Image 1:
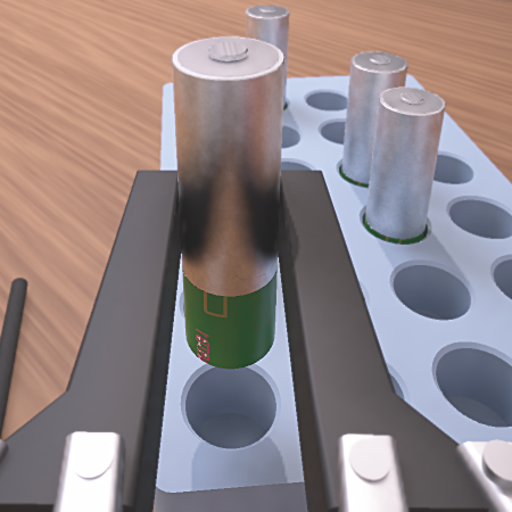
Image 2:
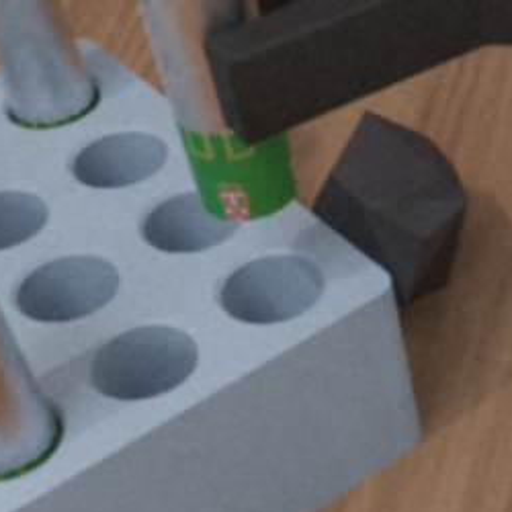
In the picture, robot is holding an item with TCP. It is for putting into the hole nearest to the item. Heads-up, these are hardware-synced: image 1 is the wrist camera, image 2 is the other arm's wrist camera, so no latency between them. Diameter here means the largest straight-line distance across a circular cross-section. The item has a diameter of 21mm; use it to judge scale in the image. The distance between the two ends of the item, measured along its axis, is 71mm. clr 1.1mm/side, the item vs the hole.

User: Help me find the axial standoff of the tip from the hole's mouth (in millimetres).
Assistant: 25 mm

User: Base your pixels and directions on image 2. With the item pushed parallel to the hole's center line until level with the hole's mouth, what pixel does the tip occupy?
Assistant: [275, 283]

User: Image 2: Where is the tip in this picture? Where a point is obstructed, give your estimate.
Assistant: [249, 190]

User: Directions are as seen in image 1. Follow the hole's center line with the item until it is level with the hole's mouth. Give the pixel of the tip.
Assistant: [230, 404]

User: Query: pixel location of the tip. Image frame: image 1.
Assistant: [230, 331]

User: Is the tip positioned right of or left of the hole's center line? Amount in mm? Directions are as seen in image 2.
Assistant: Right, 1 mm

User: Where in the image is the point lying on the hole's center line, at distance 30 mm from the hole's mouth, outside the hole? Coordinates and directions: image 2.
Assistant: [239, 172]

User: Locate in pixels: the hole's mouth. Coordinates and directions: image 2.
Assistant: [271, 285]

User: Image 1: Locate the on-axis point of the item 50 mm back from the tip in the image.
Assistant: [228, 147]

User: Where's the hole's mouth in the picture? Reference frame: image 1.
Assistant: [230, 400]

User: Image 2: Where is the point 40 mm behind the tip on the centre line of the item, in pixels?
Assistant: [200, 13]

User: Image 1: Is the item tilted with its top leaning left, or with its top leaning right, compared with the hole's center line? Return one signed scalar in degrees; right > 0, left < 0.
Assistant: 0

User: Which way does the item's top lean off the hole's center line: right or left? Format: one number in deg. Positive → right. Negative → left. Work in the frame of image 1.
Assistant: 0
